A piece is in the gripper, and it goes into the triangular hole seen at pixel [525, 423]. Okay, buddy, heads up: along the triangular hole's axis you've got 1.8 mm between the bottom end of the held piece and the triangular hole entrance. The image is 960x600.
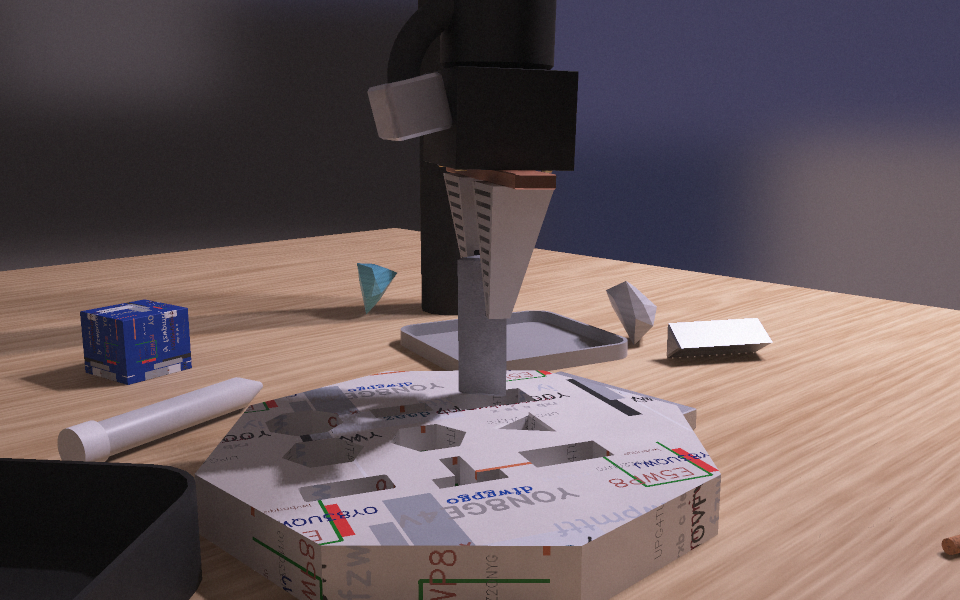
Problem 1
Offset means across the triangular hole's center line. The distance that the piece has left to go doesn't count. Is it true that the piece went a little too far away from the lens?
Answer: Yes
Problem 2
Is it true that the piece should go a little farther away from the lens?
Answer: No
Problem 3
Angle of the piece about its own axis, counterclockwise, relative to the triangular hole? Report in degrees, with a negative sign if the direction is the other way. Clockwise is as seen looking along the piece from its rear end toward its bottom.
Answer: -7
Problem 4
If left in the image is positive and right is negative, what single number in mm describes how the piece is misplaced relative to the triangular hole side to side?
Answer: +17.8 mm
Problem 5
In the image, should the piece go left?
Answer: No
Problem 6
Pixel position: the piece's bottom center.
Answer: x=485, y=391
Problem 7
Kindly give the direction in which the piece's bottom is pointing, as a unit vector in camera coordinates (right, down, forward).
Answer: [0.00, 0.98, 0.20]
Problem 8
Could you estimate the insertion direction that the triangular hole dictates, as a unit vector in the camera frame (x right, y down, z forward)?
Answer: [0.00, 0.98, 0.20]
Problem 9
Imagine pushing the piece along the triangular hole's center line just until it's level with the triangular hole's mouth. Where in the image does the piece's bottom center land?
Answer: x=485, y=395
